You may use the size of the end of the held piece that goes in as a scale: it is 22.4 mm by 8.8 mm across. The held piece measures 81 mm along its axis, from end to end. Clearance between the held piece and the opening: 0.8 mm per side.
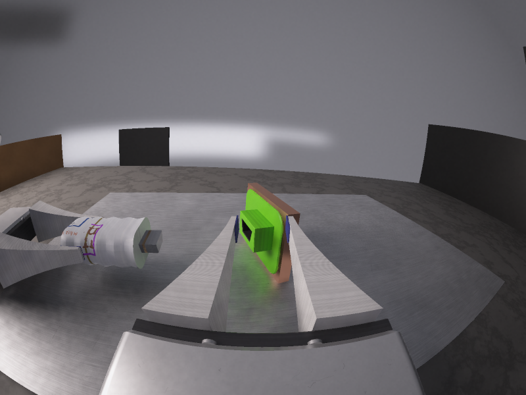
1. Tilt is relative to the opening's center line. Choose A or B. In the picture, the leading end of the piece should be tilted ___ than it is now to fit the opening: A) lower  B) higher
B
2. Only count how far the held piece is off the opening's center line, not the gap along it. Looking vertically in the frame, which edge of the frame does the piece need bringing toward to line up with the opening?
The top edge
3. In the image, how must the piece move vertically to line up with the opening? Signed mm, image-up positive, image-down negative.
+2.6 mm
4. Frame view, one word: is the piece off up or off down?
down
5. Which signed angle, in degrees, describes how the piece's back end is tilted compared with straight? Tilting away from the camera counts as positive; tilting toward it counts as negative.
+9°
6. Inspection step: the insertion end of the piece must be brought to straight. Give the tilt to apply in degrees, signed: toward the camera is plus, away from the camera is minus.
-9°
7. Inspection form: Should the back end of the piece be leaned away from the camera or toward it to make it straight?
The back end should be leaned 9° toward the camera.
